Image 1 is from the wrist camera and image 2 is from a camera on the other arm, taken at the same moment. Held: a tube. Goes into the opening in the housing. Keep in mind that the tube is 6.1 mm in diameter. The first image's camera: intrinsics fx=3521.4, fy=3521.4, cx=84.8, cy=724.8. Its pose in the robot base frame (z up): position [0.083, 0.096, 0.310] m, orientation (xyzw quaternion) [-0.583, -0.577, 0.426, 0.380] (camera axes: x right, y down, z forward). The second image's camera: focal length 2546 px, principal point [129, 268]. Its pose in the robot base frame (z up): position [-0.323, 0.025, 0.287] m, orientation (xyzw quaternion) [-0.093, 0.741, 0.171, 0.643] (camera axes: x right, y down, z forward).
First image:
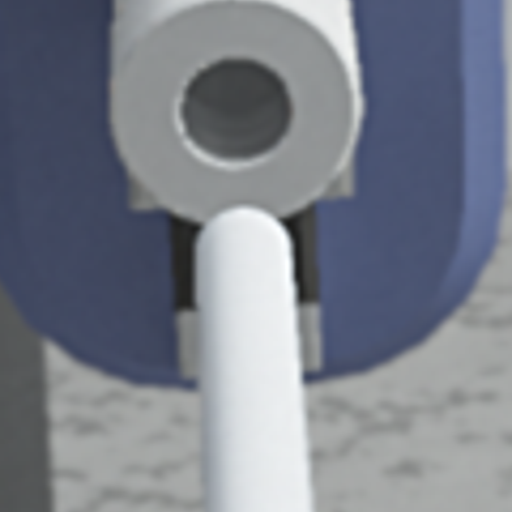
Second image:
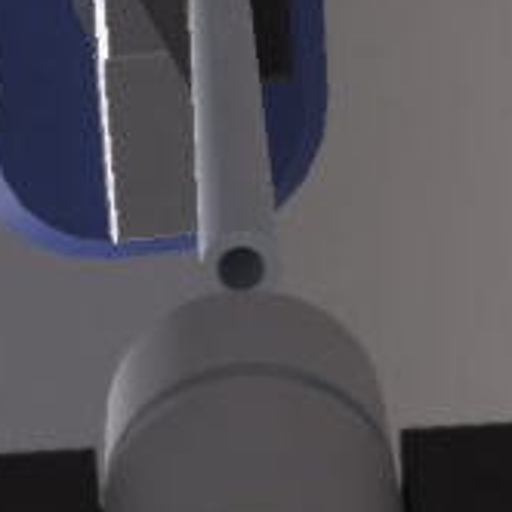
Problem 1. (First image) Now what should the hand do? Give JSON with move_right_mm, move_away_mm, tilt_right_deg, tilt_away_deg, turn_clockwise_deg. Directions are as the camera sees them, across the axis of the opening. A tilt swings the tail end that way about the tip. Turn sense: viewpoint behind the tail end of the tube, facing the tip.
{"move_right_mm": 0.0, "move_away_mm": -0.4, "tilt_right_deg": 0, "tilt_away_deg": 0, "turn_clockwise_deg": 0}
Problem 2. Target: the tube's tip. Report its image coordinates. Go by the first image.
[242, 252]
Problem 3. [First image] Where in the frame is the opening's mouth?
[235, 112]
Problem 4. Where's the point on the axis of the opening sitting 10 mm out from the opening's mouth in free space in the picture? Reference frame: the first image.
[237, 162]
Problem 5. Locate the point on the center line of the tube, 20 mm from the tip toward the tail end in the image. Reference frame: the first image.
[248, 377]
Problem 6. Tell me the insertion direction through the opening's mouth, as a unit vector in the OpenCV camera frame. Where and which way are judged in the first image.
[0.02, -0.50, 0.86]
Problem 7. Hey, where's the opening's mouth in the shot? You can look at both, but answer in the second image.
[245, 414]
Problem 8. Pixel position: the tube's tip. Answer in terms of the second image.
[241, 268]
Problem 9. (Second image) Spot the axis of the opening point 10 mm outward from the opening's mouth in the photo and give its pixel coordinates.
[241, 353]
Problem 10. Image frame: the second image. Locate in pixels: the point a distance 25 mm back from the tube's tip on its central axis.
[232, 158]
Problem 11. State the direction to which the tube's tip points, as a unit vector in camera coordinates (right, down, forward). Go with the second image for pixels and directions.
[-0.01, 0.37, -0.93]
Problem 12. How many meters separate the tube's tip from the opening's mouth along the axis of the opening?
0.0255 m
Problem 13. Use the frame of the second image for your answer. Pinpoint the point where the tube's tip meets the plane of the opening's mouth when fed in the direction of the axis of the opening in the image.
[251, 414]
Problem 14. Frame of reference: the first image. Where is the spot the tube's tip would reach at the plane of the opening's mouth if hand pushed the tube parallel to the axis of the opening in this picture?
[235, 117]
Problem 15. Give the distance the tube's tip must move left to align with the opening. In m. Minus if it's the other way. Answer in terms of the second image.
0.0004
